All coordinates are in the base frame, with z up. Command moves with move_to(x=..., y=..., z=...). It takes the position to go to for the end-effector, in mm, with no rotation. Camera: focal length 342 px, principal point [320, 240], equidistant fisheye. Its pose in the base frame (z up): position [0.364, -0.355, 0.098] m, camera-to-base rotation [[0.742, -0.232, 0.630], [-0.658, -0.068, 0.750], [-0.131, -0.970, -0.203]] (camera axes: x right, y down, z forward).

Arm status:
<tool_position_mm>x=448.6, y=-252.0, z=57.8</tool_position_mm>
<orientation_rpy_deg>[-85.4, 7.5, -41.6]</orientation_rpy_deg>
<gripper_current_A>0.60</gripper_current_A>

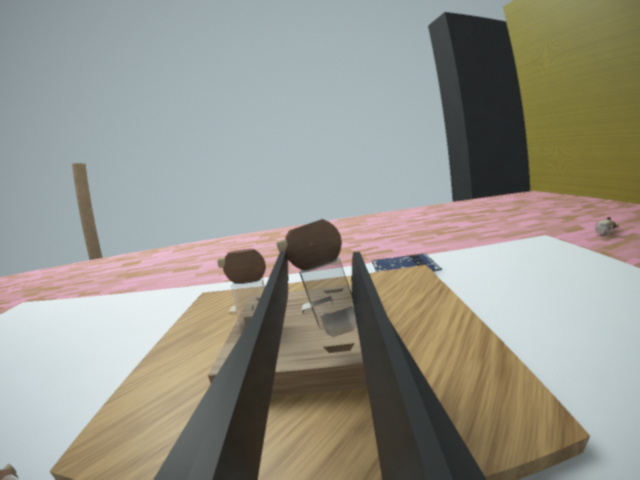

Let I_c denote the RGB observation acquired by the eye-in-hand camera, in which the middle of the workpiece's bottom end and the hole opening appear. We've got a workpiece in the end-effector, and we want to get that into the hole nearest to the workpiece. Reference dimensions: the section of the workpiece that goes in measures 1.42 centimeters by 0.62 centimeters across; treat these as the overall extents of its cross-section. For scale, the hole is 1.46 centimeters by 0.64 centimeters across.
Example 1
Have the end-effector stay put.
move_to(x=448.6, y=-252.0, z=57.8)
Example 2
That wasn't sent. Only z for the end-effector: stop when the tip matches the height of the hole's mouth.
move_to(x=448.6, y=-252.0, z=47.5)
